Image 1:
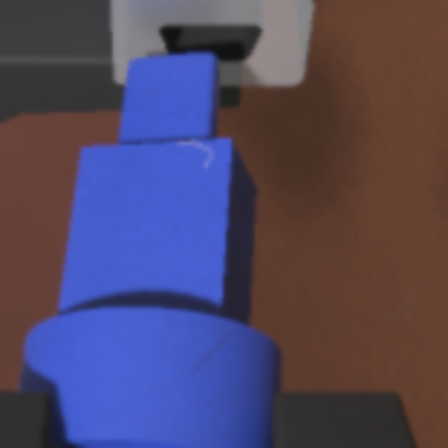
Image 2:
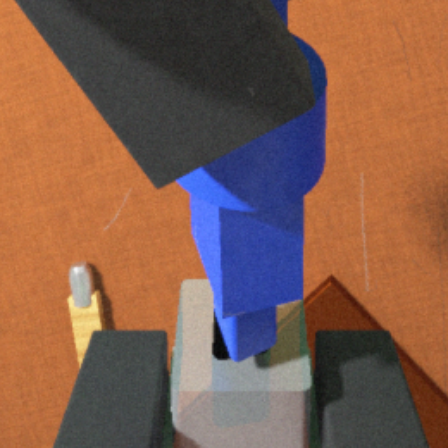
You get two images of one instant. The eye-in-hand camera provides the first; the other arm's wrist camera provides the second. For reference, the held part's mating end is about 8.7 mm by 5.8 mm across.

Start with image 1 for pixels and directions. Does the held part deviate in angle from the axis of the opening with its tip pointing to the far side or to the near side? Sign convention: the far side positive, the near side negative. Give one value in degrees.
+1

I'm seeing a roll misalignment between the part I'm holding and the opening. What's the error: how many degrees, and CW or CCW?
17° CCW

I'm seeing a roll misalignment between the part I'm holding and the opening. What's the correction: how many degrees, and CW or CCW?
17° CW

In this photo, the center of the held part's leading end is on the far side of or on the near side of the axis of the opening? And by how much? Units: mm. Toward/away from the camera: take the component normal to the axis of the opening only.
Far side, 1 mm
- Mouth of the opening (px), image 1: (210, 43)
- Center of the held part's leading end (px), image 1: (179, 70)
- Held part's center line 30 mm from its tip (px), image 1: (147, 403)
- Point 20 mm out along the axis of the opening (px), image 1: (215, 249)
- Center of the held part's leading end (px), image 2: (246, 329)
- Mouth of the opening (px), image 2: (241, 329)
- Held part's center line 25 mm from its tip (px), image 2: (242, 152)
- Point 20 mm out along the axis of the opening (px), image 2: (241, 186)
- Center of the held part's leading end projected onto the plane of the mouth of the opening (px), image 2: (246, 348)
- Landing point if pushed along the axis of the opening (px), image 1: (179, 46)
